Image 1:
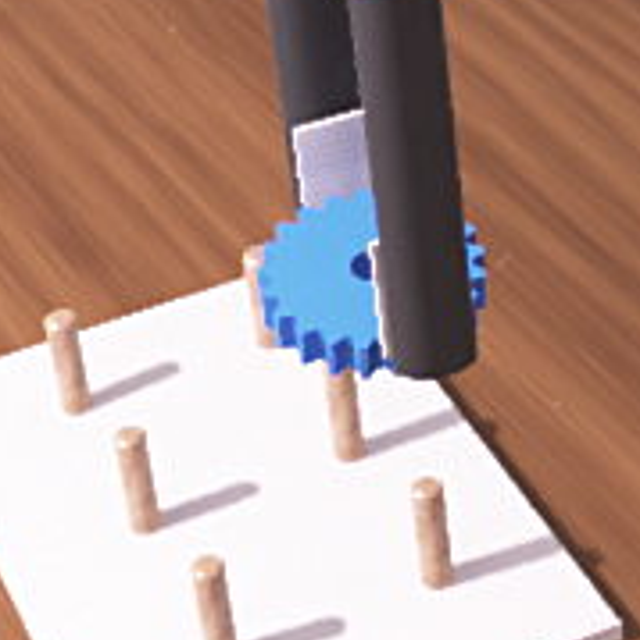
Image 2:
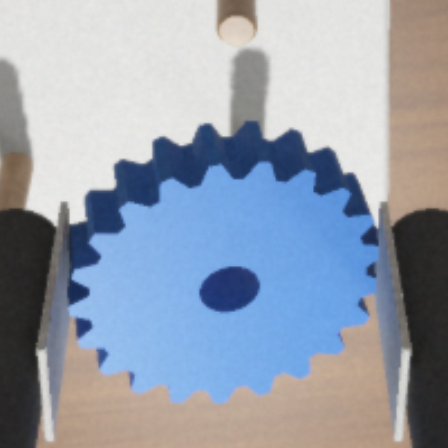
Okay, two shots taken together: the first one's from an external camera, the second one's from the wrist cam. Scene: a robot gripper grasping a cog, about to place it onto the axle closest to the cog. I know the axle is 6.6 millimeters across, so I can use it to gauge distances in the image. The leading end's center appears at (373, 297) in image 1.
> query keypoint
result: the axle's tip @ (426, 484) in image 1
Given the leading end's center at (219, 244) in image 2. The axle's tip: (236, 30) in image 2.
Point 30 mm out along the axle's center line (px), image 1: (411, 355)
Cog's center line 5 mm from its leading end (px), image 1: (372, 277)
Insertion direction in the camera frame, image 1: [0.08, 0.85, 0.52]
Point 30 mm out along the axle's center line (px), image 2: (238, 151)
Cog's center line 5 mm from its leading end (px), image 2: (225, 272)
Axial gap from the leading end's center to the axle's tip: 43.0 mm
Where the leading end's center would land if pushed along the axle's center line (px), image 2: (220, 56)
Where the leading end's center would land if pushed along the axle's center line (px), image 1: (397, 484)
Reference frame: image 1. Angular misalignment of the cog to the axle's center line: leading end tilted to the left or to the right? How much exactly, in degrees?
2 degrees left
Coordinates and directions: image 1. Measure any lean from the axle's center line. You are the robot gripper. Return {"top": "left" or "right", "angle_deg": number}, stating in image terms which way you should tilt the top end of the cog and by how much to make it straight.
{"top": "left", "angle_deg": 2}
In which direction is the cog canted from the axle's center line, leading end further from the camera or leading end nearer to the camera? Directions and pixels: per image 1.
Further
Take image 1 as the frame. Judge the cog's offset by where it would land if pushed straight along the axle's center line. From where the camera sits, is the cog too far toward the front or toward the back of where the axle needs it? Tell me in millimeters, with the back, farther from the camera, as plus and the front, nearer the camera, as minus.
+1.2 mm
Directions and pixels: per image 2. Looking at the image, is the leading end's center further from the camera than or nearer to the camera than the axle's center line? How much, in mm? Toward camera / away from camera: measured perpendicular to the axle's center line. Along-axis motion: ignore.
4.8 mm further
